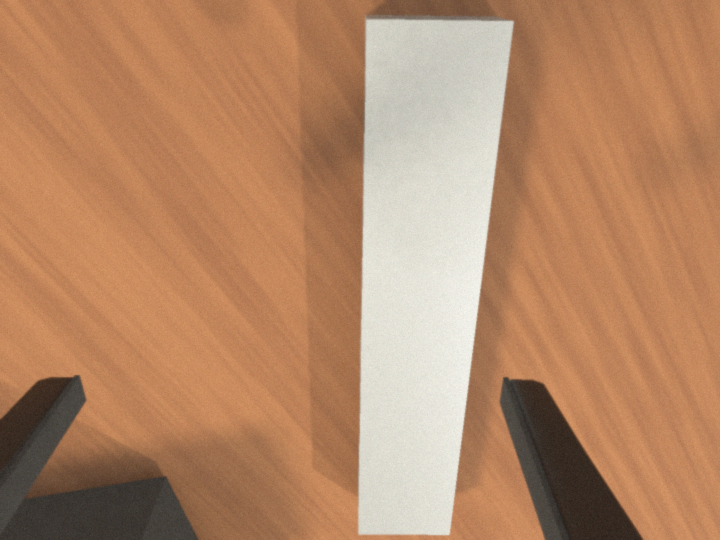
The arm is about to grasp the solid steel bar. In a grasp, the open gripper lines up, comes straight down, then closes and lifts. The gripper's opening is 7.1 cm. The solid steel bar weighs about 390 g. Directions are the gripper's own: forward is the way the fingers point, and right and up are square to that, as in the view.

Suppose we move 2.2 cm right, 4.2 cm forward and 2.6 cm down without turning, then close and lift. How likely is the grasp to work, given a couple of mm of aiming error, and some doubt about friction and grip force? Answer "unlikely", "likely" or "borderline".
likely

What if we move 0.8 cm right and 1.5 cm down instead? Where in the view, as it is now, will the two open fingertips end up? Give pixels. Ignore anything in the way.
(142, 452) and (532, 454)

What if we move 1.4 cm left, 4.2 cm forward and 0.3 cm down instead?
(104, 285) and (402, 287)
